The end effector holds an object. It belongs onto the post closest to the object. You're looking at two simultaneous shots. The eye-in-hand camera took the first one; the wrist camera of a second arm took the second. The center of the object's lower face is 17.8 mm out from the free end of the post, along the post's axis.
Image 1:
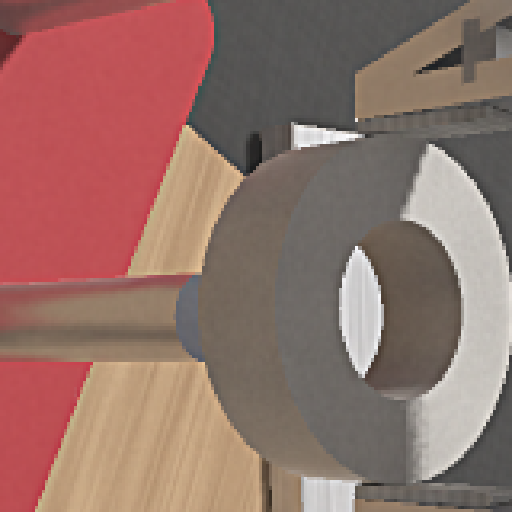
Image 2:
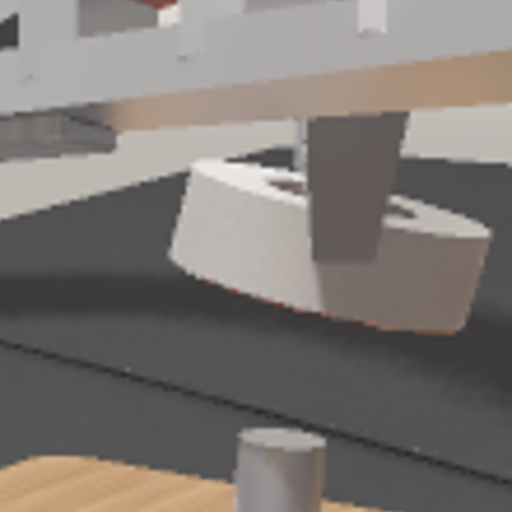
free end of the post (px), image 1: (204, 317)
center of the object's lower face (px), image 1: (323, 313)
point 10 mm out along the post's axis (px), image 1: (275, 315)
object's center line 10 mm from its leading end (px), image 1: (396, 310)
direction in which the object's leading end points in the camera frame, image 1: [-0.66, 0.00, 0.76]
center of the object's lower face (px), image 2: (314, 290)
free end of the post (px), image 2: (282, 438)
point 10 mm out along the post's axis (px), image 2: (290, 355)
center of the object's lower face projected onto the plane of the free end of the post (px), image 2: (300, 439)
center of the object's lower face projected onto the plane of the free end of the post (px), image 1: (192, 316)
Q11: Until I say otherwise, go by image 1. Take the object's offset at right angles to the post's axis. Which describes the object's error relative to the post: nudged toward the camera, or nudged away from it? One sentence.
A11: It's nudged toward the camera.
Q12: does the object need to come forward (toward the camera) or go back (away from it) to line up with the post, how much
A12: back, 2 mm
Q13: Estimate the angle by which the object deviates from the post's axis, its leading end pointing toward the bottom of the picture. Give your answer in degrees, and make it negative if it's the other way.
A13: 0
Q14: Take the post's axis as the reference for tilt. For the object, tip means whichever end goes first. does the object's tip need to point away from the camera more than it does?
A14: no
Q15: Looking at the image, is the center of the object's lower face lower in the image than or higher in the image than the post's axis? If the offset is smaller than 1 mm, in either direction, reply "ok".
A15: ok
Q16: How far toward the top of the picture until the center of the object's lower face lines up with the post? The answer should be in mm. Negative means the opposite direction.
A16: 0
